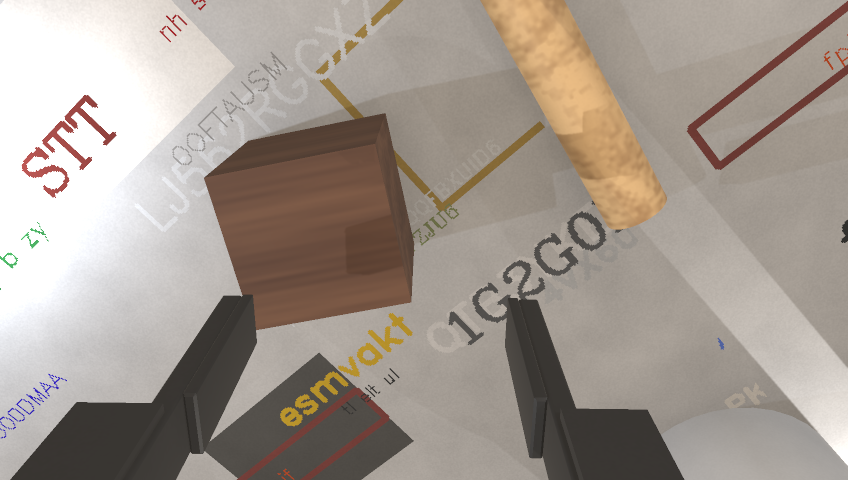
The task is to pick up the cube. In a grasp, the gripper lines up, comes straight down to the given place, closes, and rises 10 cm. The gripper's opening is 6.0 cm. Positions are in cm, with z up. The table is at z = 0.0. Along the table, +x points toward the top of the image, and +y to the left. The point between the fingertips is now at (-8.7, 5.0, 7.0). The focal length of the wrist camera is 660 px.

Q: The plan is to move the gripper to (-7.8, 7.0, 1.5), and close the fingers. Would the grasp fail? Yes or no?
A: No

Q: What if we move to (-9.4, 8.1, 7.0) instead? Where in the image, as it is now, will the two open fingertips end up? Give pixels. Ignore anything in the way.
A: (127, 345) and (373, 348)

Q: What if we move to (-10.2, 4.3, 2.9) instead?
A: (315, 301) and (511, 304)
